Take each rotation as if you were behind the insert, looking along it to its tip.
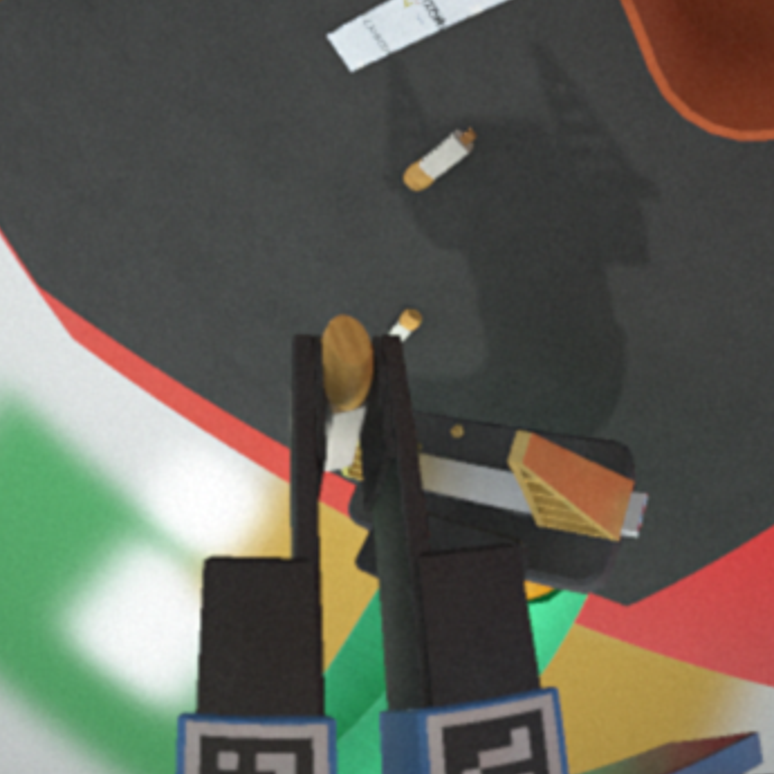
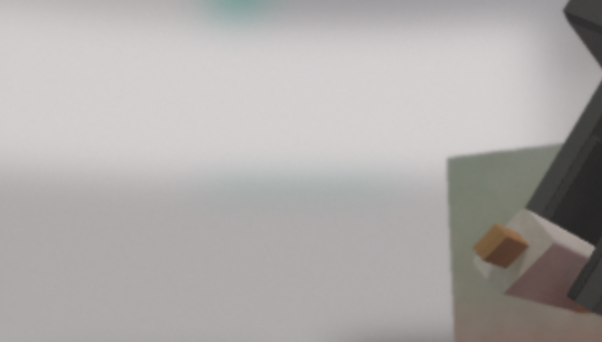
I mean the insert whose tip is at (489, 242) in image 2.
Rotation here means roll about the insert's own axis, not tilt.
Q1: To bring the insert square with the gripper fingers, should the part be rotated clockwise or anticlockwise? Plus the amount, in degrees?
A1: 15° clockwise
